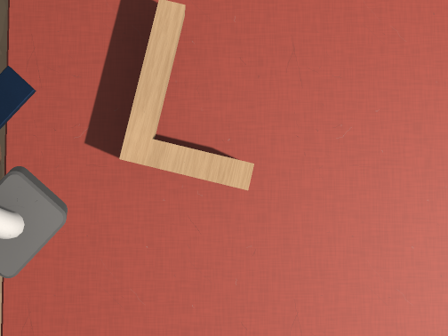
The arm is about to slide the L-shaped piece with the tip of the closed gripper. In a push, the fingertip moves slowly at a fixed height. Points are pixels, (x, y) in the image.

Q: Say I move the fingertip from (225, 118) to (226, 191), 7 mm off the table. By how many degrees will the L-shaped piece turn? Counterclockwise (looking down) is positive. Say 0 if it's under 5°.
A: -23
